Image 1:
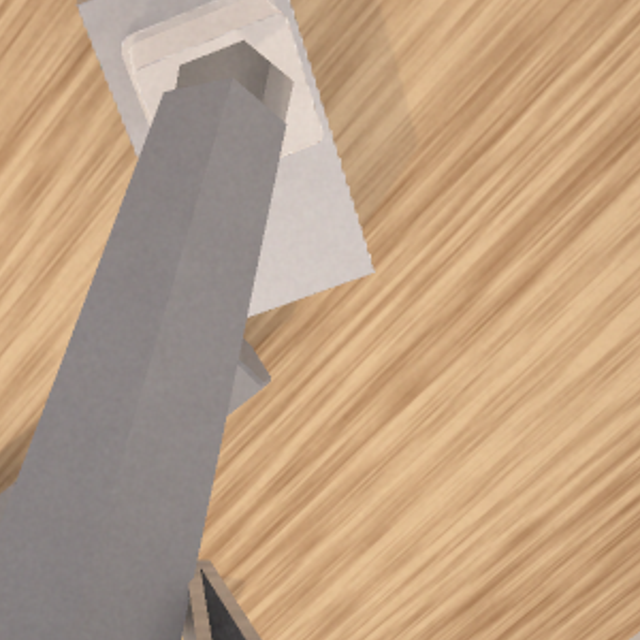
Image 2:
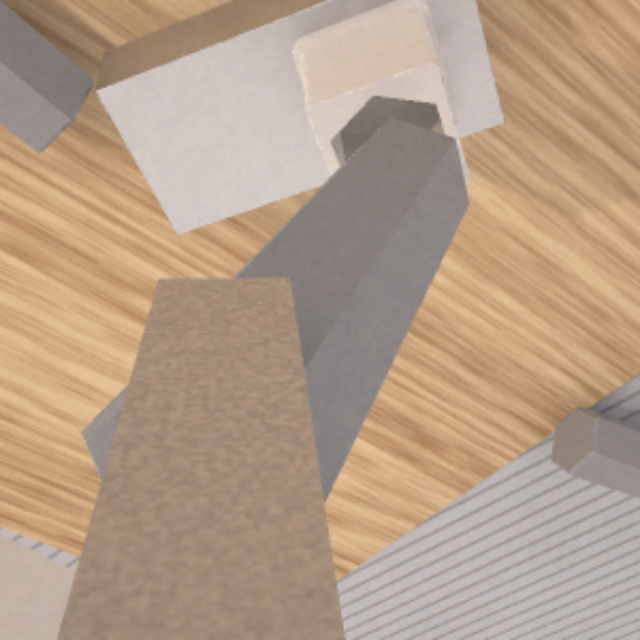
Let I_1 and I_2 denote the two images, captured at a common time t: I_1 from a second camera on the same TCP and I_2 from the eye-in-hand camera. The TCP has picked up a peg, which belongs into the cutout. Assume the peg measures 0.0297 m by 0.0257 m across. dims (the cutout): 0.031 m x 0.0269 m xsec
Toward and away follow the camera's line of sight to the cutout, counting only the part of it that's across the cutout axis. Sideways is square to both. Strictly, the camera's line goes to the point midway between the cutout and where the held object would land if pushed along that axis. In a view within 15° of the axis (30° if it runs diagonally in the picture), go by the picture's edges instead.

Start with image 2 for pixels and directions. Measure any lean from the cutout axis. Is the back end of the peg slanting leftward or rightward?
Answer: It slants leftward.
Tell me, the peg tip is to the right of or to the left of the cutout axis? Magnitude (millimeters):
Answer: 1.9 mm right
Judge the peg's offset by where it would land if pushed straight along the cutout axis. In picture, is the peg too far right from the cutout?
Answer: Yes
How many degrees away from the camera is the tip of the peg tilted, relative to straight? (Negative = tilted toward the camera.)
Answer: 21°
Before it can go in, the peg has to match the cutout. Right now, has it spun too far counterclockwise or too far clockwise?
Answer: clockwise
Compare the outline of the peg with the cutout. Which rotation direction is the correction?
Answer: Counterclockwise
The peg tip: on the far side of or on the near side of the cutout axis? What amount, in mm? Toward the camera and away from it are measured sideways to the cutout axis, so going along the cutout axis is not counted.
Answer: 5.6 mm to the near side
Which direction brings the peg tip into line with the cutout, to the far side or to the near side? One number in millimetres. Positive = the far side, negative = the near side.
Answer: 5.6
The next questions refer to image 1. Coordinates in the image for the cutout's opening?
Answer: [230, 106]
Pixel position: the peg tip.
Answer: [218, 133]
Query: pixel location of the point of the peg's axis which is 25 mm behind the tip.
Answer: [196, 209]
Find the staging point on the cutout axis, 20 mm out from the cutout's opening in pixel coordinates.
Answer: [243, 129]
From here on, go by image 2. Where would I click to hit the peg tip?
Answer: [407, 181]
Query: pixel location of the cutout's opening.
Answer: [391, 148]
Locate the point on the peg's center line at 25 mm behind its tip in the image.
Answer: [382, 215]
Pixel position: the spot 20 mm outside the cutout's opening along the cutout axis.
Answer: [401, 194]
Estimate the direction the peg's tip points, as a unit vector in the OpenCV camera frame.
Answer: [0.31, -0.46, 0.83]
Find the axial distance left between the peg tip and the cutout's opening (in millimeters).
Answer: 23.5
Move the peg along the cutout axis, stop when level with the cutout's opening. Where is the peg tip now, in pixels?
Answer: [394, 127]
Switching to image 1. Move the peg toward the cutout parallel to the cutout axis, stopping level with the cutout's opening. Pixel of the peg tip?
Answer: [205, 105]
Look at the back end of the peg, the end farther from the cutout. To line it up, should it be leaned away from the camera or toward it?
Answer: Toward it
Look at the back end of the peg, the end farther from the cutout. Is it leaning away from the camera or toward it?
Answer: Away
